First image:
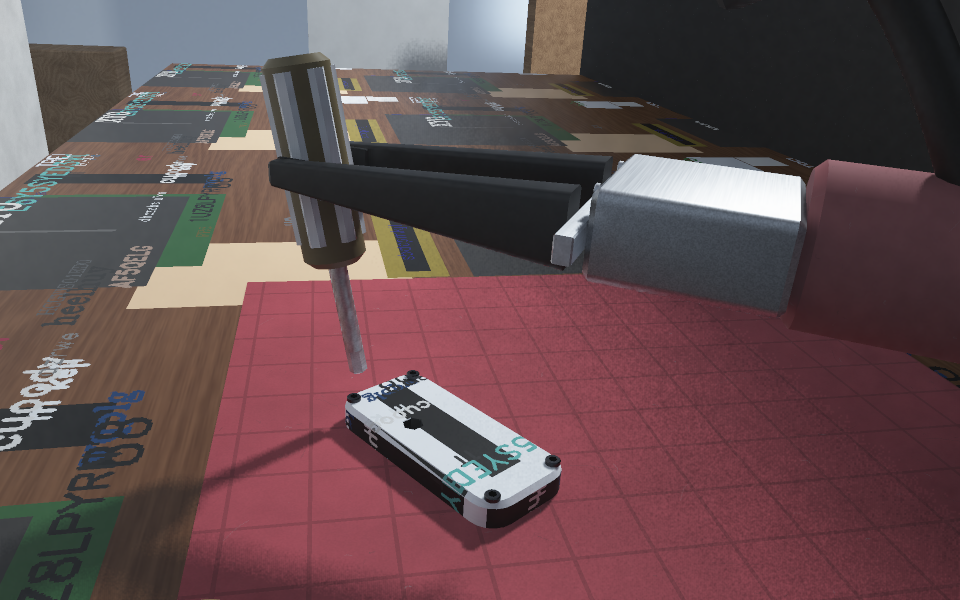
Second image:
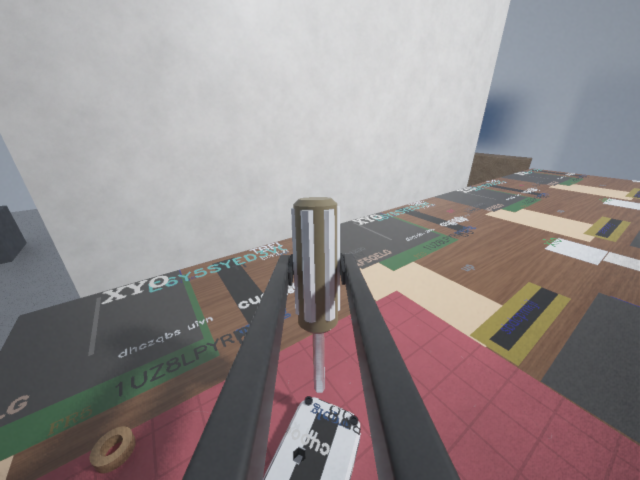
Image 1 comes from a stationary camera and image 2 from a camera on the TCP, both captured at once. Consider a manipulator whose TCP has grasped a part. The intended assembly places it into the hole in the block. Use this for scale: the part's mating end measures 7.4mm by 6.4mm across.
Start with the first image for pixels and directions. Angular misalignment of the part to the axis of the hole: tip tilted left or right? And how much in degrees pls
10 degrees right

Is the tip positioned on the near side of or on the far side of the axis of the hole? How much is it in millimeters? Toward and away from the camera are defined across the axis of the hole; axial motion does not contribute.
25.8 mm to the far side

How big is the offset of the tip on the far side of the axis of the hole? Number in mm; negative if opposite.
25.8

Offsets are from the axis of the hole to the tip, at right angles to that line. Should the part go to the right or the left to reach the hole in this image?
The right

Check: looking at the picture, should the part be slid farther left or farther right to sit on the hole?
Farther right

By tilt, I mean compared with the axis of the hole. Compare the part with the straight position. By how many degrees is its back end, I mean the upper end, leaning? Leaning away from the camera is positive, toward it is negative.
+5°

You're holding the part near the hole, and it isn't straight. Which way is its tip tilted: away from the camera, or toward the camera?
toward

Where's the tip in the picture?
[358, 370]

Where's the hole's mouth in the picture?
[412, 423]

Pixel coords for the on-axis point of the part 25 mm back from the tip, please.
[347, 315]

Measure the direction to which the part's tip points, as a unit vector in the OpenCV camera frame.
[0.13, 0.93, 0.34]

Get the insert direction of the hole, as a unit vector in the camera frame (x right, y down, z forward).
[-0.05, 0.91, 0.41]

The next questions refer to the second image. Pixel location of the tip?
[319, 389]

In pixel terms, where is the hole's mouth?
[298, 454]

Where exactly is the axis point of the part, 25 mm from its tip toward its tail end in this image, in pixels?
[318, 356]

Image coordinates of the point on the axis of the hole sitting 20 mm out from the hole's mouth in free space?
[297, 434]

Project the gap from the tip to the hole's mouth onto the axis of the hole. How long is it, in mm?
9.6 mm

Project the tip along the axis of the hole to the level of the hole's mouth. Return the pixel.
[319, 398]

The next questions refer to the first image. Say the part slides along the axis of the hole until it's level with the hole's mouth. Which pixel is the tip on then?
[359, 390]
